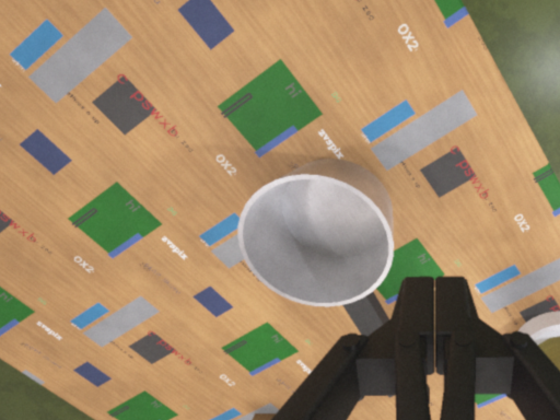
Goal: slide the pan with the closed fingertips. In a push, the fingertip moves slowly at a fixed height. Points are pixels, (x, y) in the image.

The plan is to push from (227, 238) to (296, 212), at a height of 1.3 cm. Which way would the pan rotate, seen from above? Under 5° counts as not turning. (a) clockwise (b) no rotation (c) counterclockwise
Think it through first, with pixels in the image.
In the image, it goes mostly right.
The center of mass is at (336, 236). Projected to the push's height, it's at (339, 230).
The push's line passes above the center of mass.
Pushing right, above the center of mass, turns it clockwise.
Answer: a
